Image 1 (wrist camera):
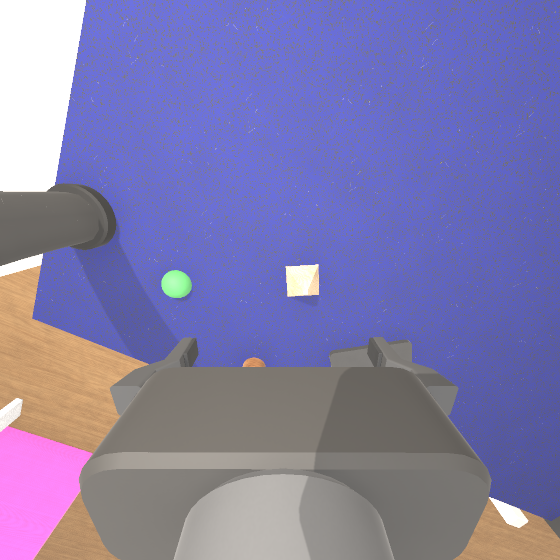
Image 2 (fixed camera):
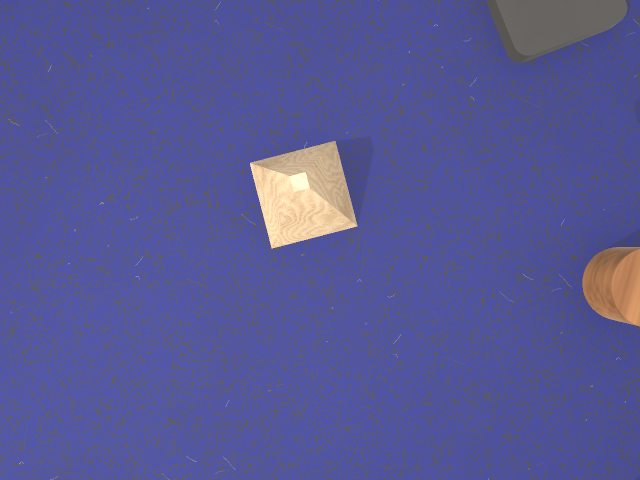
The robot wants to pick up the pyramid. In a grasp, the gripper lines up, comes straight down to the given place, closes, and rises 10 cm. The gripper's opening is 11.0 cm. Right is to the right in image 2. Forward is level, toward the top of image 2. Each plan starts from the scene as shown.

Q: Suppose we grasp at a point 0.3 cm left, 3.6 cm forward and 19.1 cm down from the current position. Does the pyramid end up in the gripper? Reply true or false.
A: false

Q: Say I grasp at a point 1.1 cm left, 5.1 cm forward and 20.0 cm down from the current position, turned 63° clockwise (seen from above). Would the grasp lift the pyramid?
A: No
